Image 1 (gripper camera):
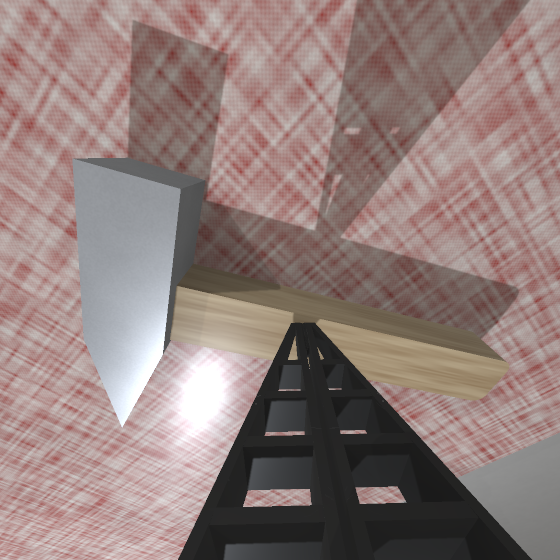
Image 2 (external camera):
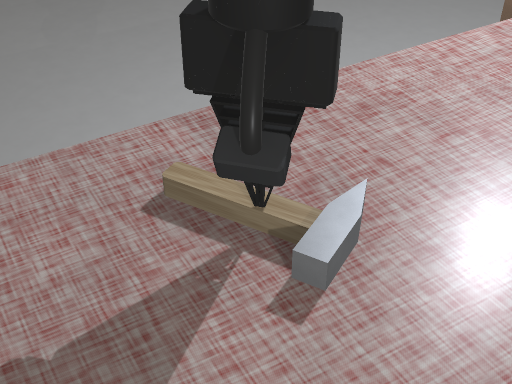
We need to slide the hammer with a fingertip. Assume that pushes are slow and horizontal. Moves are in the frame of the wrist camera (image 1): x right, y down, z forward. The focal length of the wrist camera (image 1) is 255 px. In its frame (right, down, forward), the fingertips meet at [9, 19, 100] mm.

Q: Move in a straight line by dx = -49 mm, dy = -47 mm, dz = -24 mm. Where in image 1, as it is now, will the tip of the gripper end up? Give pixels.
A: [144, 185]

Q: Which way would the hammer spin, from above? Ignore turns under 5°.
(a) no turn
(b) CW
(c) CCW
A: c
